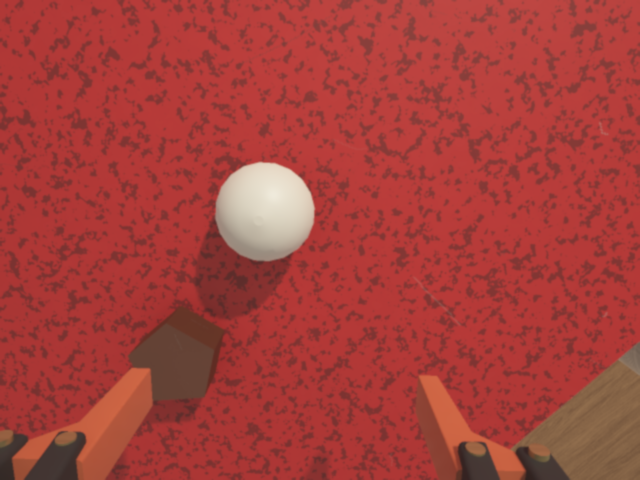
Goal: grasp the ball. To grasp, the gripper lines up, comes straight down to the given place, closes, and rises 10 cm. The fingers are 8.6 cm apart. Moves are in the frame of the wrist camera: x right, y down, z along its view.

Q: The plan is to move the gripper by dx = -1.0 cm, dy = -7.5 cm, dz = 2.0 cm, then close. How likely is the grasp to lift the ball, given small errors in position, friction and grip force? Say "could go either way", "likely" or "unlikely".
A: unlikely
